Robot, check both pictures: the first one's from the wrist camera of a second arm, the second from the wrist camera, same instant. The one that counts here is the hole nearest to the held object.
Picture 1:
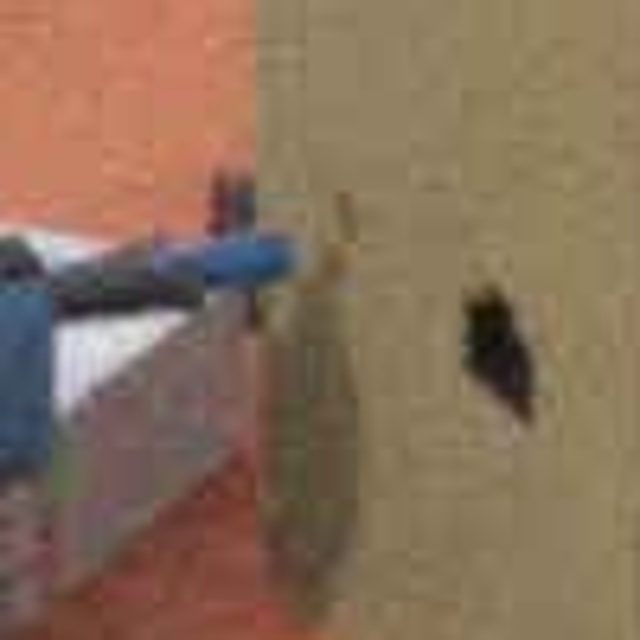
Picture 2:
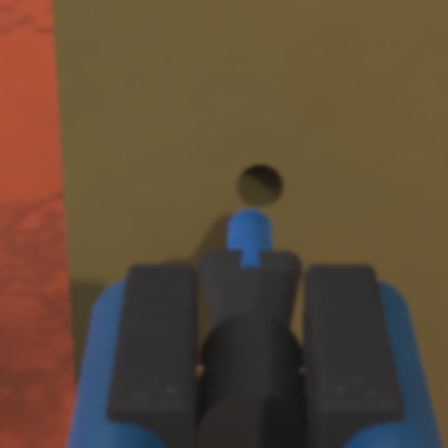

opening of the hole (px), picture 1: (347, 221)
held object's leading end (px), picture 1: (283, 252)
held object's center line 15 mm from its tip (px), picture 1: (114, 285)
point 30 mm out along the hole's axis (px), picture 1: (4, 290)
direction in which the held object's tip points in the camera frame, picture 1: [0.90, -0.15, 0.41]
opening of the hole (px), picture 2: (259, 186)
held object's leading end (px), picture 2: (250, 227)
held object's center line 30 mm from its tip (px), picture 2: (251, 385)
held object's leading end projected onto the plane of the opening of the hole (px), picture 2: (249, 204)
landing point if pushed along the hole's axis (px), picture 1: (342, 240)
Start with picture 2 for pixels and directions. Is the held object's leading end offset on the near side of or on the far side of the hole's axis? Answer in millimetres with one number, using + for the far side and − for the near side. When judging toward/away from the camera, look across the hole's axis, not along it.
2
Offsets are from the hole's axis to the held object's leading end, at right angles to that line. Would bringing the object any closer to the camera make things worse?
No
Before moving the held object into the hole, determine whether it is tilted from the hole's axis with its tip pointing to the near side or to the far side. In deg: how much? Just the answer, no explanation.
0 degrees
